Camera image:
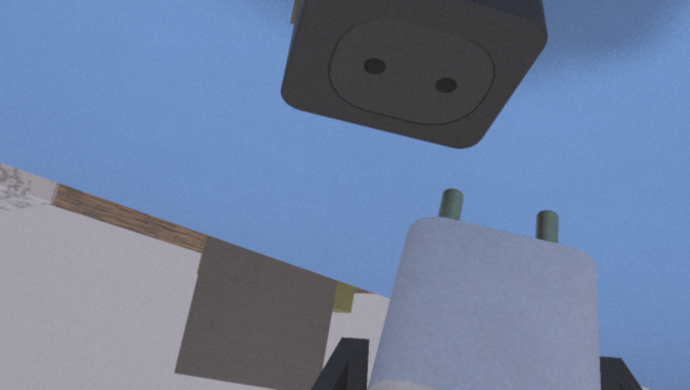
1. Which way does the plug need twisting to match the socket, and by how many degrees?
Clockwise, 12.6°
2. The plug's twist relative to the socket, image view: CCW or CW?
CCW
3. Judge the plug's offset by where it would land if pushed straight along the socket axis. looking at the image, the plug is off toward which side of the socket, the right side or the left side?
the right side
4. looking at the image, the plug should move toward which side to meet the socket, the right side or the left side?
the left side
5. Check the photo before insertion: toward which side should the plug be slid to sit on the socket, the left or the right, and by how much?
The left, 19.2 mm
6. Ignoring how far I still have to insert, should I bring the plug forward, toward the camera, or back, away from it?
I should bring it back.
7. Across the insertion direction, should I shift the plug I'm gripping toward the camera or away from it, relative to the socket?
I should shift it away from the camera.
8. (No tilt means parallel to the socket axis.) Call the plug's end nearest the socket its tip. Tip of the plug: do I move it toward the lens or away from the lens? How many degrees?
Toward the lens, 10.8°
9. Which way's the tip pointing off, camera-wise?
Away from the camera.
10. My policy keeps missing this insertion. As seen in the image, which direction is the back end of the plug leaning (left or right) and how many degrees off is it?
Left, 8.3 degrees
